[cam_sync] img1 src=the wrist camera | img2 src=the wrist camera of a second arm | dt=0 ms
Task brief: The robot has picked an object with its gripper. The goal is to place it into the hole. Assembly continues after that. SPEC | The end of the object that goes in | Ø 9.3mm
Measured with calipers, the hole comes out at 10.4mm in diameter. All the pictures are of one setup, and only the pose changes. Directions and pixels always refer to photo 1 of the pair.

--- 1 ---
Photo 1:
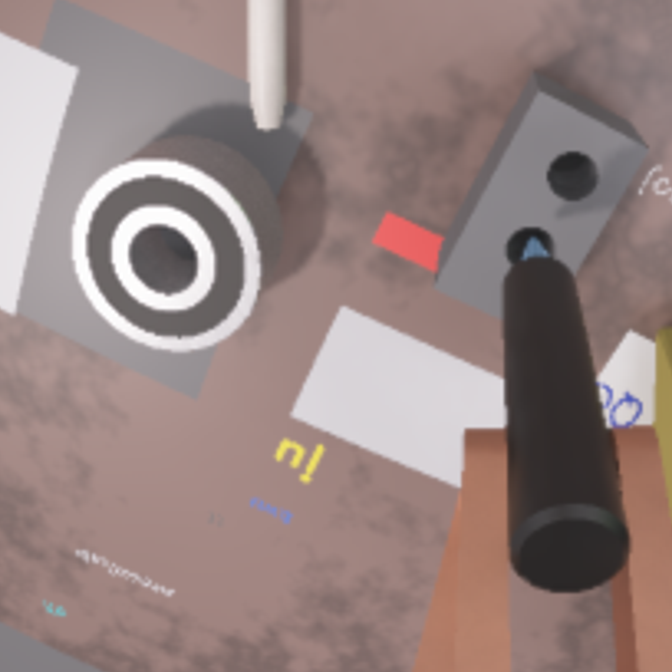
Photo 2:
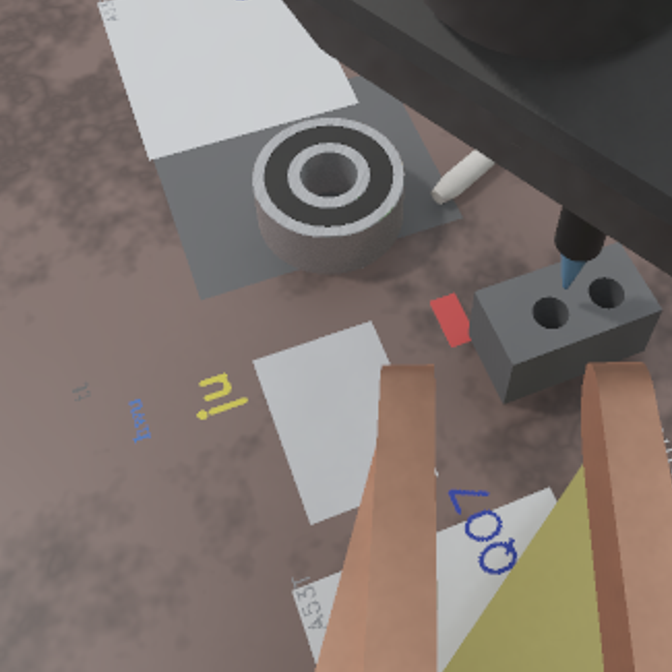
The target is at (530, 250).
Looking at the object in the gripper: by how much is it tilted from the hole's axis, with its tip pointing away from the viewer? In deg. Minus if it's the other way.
0
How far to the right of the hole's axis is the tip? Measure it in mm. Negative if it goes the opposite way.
0.7
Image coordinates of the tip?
(533, 242)
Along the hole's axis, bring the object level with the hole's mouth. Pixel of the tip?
(531, 228)

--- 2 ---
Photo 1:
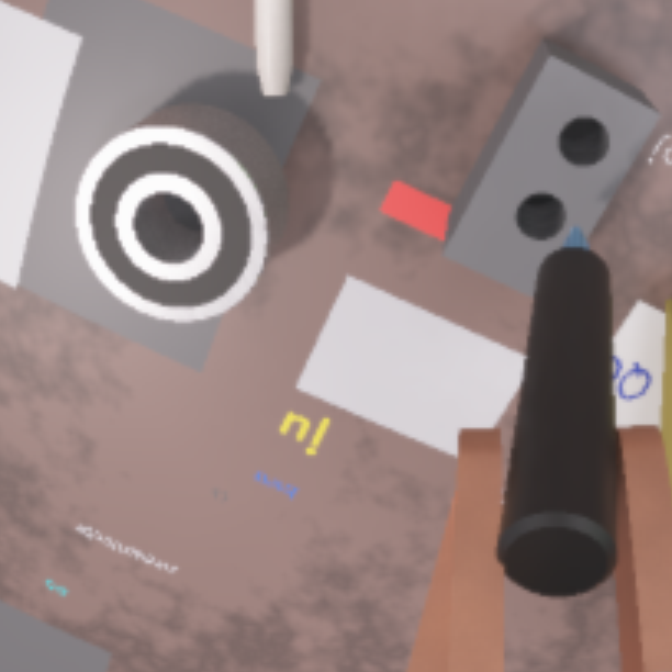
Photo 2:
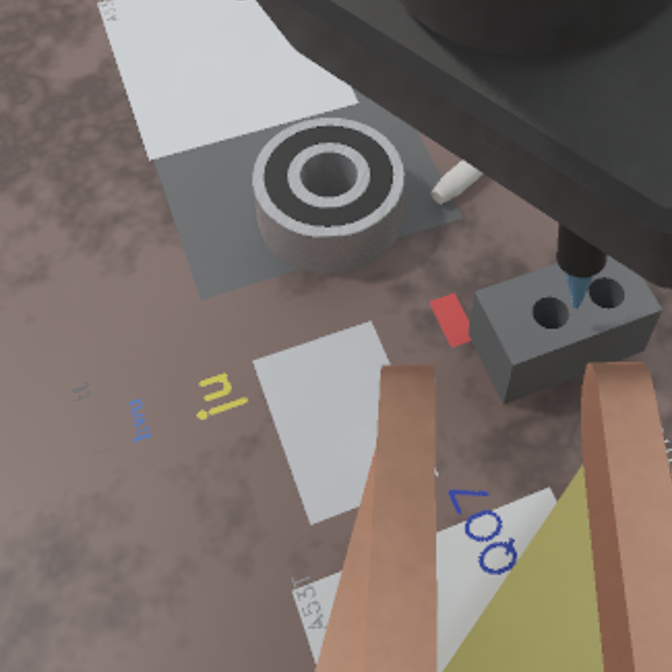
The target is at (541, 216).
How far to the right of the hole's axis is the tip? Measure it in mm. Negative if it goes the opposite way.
6.4
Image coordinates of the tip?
(576, 230)
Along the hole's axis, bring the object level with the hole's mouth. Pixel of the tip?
(571, 212)

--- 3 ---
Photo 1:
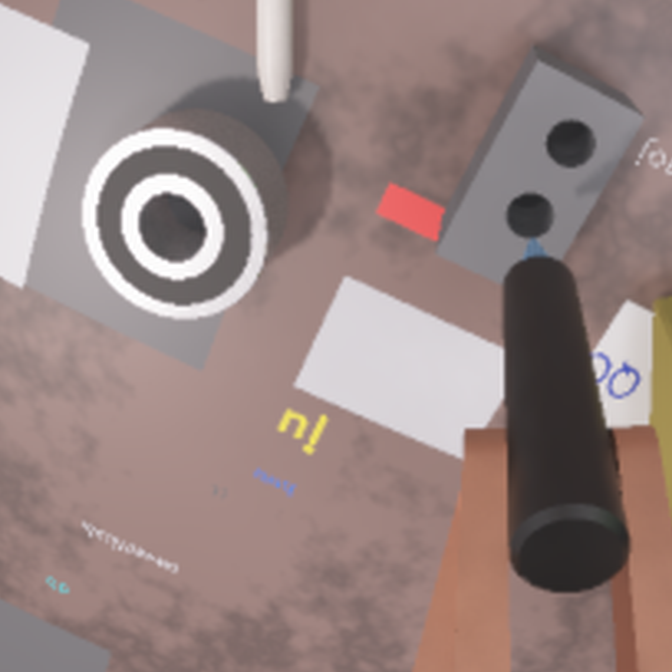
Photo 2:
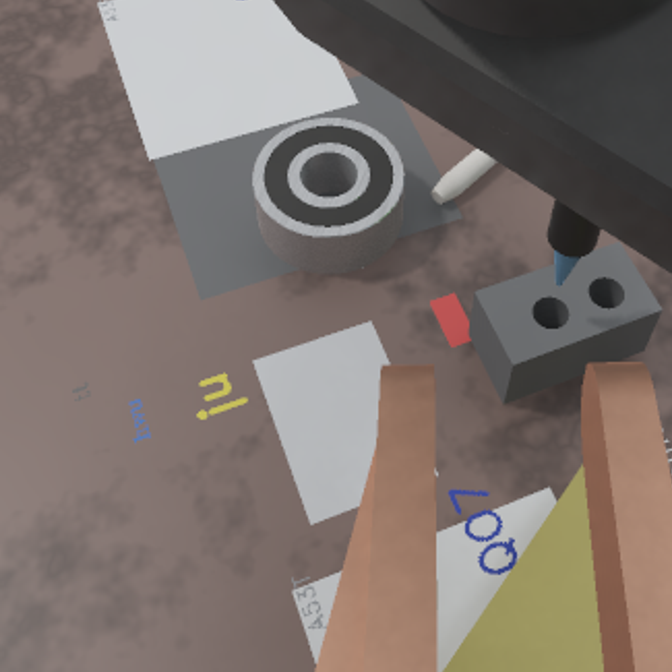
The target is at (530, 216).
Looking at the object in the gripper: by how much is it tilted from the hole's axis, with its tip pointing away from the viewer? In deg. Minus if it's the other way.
0
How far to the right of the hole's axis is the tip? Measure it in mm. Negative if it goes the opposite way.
0.0
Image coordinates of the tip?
(533, 242)
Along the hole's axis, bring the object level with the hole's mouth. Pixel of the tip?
(530, 216)
